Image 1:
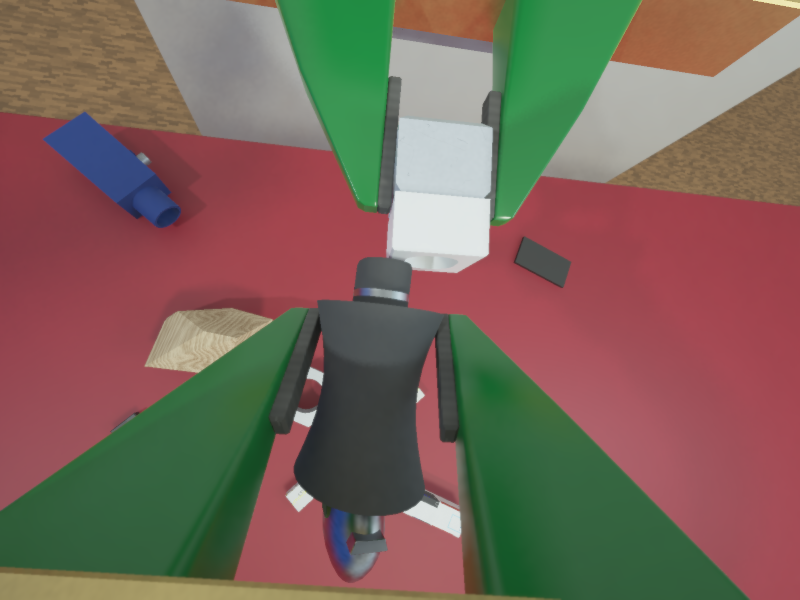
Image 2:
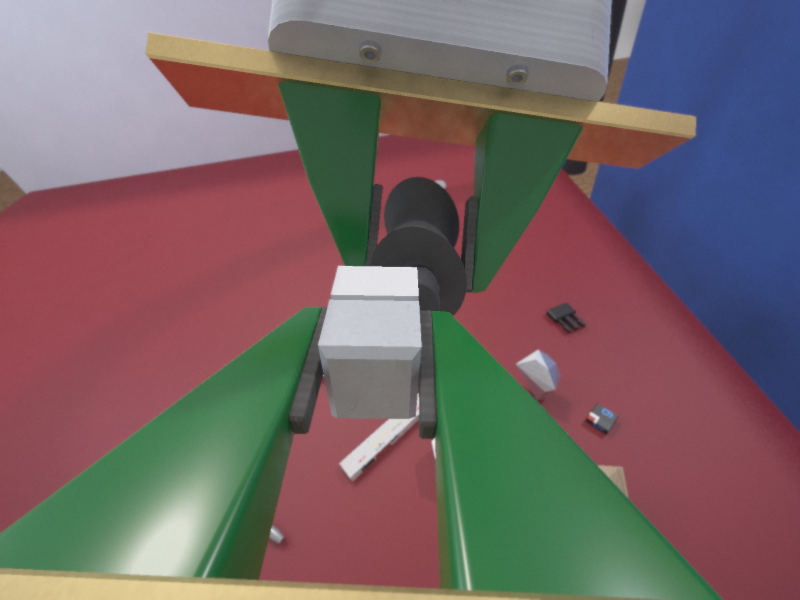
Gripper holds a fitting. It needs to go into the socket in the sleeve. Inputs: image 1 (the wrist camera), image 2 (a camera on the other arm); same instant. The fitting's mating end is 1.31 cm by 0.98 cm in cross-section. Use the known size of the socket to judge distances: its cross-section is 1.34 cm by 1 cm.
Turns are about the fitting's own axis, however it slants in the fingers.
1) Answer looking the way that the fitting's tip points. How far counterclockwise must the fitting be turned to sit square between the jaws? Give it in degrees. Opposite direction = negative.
22
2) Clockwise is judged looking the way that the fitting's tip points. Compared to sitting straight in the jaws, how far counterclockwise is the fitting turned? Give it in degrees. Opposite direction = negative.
-22
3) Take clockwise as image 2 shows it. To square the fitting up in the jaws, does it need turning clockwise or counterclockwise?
clockwise
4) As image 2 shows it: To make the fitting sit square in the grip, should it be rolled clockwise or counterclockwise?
clockwise
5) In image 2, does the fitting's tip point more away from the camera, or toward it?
toward
